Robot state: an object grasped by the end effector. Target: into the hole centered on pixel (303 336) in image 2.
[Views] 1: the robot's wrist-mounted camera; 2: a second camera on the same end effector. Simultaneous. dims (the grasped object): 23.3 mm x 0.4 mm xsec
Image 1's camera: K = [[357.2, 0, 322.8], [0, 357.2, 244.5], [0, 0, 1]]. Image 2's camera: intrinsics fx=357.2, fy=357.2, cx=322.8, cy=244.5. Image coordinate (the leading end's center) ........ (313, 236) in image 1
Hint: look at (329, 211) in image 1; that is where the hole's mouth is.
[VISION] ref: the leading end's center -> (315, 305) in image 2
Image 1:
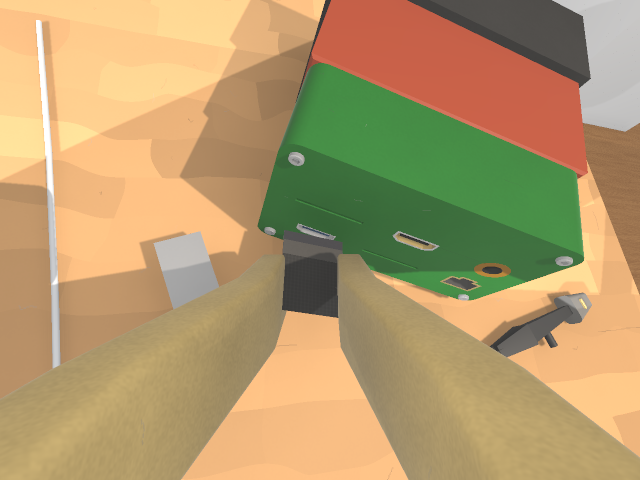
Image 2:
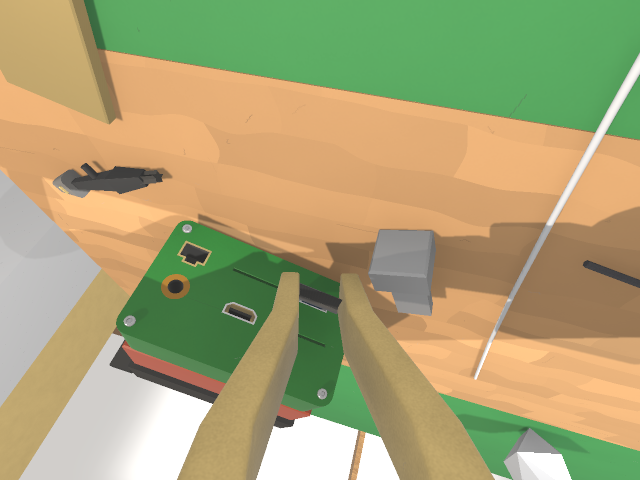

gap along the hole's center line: 2.9 mm
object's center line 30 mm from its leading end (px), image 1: (312, 309)
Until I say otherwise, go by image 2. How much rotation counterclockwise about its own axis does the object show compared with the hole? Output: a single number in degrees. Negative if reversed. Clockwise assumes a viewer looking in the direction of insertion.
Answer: -3
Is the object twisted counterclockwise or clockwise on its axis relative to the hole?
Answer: clockwise
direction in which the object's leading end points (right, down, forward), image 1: [0.00, -0.83, 0.55]
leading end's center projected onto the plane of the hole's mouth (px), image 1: (315, 229)
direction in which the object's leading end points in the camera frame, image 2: [-0.08, 0.35, 0.93]
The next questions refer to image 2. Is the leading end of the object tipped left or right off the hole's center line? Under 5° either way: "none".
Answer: right
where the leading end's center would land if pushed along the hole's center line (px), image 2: (313, 307)
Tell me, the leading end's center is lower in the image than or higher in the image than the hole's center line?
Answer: higher
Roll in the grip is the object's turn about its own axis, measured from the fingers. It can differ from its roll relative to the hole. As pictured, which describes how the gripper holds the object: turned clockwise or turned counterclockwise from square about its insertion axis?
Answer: It's held turned clockwise from square.
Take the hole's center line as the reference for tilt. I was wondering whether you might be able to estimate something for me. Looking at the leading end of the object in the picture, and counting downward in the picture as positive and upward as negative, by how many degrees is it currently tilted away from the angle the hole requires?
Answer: -8°
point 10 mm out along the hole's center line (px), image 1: (323, 236)
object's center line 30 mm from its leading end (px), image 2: (319, 291)
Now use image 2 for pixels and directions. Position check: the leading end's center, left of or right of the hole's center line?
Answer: right
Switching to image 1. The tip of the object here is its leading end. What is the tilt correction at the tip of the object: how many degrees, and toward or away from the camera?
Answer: 10° toward the camera
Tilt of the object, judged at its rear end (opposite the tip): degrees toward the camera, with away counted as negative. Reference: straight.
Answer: 10°
